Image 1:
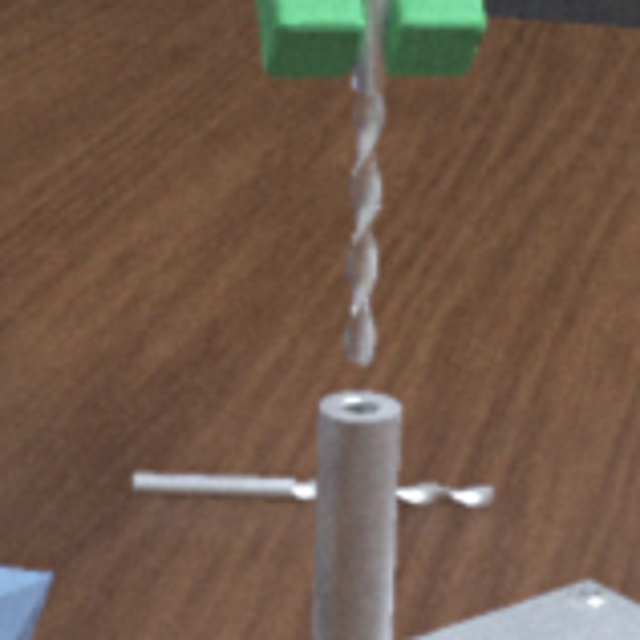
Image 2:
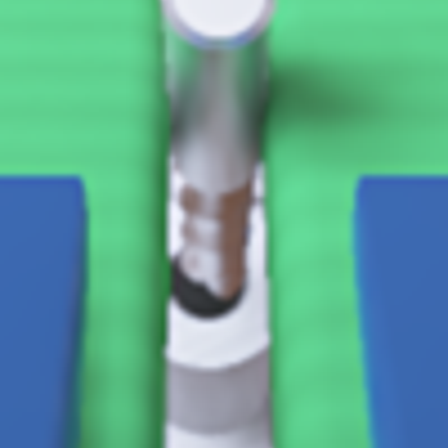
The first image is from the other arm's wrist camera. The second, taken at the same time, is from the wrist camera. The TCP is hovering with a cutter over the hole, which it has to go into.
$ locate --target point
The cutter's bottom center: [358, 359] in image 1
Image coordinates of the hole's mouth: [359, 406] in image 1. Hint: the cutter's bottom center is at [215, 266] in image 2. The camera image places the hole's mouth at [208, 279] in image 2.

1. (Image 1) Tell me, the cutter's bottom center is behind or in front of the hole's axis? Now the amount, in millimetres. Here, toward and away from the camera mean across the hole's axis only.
0 mm
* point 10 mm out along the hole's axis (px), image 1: [363, 323]
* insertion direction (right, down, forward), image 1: [-0.04, 0.95, 0.30]
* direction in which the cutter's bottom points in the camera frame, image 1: [-0.05, 0.95, 0.30]
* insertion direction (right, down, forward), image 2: [0.00, 0.35, 0.94]
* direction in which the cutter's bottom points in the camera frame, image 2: [0.00, 0.35, 0.94]
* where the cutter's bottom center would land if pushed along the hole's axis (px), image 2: [214, 282]
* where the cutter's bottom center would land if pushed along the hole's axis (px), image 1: [356, 406]
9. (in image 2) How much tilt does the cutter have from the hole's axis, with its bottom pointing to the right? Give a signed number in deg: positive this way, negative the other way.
0
